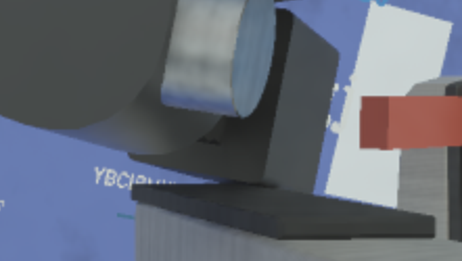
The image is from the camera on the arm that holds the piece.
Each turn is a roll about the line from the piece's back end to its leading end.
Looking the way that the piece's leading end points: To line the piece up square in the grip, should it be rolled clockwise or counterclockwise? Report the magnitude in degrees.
counterclockwise, 8°
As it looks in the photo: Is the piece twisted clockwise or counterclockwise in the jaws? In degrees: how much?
clockwise, 8°
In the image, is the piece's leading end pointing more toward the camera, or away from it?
away
